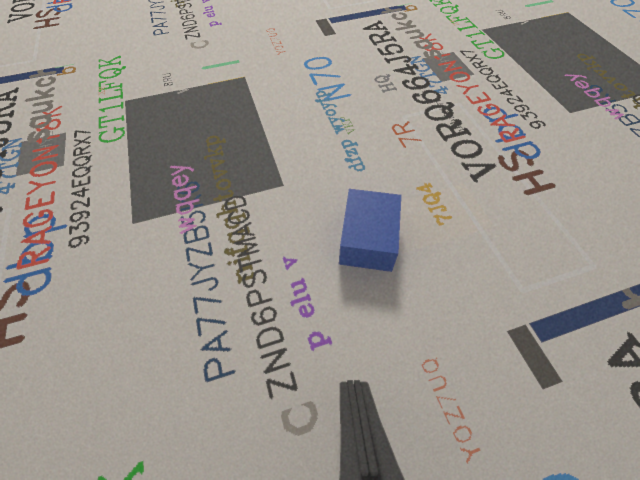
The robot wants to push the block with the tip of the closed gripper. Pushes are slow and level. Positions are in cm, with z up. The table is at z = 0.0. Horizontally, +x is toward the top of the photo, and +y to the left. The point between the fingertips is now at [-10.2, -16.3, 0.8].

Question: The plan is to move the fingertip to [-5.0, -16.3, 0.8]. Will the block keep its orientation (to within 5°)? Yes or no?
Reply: No
